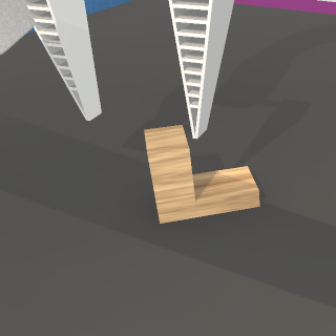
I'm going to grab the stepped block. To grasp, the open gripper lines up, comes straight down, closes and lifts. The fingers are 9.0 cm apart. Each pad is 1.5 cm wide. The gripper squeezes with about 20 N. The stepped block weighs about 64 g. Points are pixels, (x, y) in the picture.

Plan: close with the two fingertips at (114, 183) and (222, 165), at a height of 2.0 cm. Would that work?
Yes.
